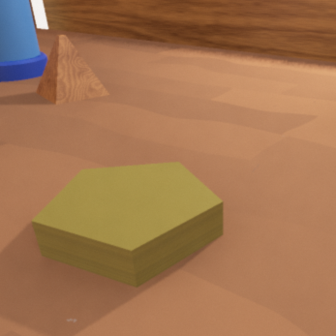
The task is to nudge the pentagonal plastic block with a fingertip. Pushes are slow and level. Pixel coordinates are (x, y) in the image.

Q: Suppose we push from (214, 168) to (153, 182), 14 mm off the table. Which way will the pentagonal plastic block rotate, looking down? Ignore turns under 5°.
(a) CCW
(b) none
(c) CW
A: a

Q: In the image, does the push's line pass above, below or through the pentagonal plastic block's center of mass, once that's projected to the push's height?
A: Above it

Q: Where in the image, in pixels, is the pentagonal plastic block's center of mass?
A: (133, 213)
